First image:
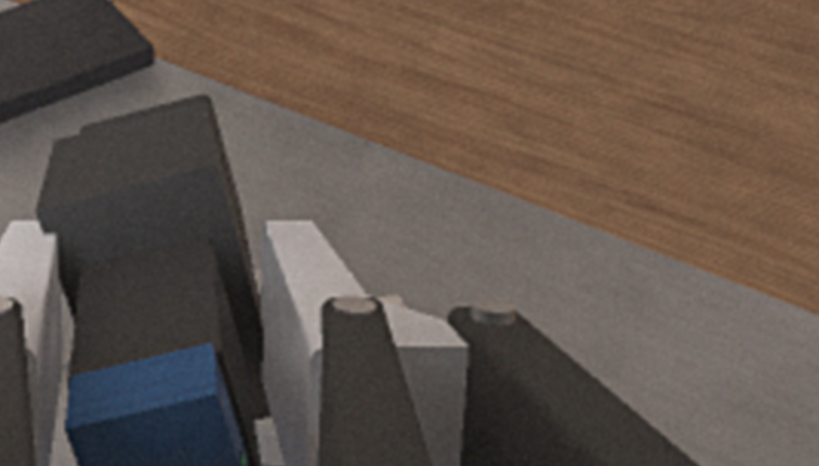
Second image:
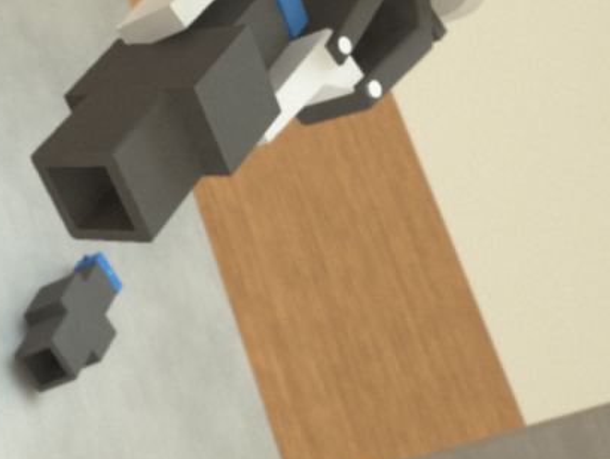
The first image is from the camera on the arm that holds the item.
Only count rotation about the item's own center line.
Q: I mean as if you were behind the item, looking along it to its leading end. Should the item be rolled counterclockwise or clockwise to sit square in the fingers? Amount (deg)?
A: 16 degrees clockwise
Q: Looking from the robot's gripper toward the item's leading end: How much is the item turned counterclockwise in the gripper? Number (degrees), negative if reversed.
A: 16
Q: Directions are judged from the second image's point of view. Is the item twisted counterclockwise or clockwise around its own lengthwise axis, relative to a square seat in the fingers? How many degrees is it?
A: 16 degrees clockwise
